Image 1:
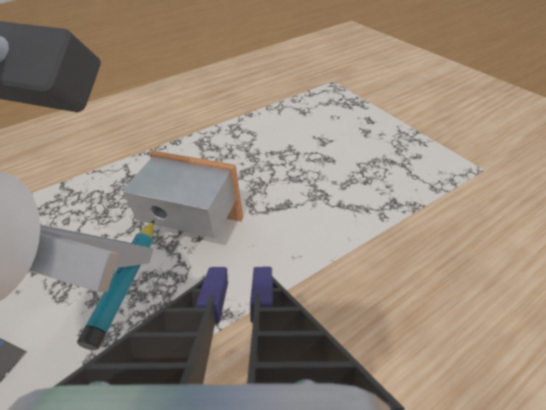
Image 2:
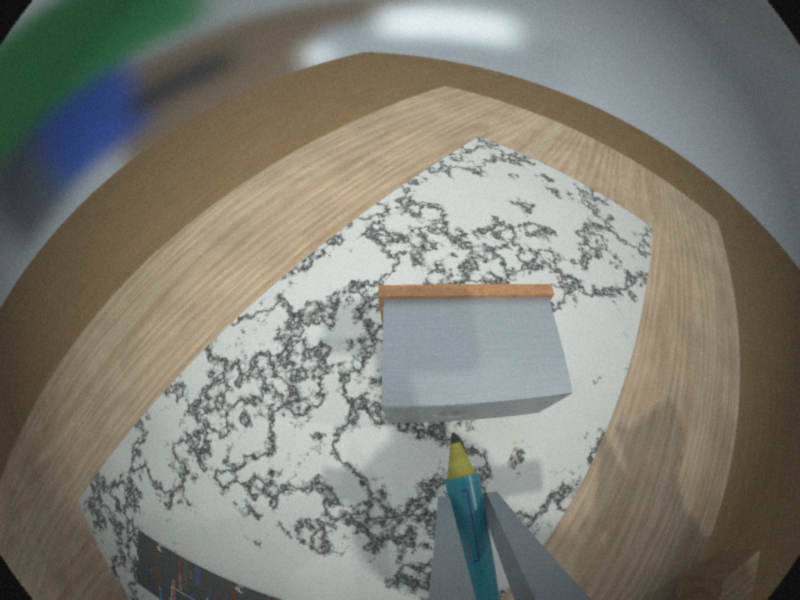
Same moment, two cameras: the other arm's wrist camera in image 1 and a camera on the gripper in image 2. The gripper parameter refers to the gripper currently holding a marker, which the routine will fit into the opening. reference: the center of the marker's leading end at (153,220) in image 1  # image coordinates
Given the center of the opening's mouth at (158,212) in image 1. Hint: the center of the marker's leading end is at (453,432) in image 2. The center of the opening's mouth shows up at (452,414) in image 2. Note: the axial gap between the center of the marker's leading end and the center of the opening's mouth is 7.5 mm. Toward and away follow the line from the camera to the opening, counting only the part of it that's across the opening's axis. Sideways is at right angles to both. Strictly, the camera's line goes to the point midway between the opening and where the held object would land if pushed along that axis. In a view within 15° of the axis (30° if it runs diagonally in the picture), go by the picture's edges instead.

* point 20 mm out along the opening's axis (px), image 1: (145,231)
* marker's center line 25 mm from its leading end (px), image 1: (140,245)
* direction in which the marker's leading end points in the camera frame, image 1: [0.16, -0.72, 0.68]
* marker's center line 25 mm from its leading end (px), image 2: (464,492)
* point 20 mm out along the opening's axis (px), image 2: (455,463)
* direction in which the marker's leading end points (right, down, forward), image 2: [-0.14, -0.83, 0.54]
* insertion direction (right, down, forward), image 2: [0.00, -0.84, 0.55]
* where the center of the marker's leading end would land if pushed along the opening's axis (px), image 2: (452,414)
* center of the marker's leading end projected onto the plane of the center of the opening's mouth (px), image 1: (158,213)
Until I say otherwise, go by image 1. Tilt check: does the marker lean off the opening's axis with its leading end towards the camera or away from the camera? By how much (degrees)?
4° away
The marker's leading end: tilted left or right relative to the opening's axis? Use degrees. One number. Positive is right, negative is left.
-6
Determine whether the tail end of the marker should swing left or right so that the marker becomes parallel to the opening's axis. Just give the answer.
left
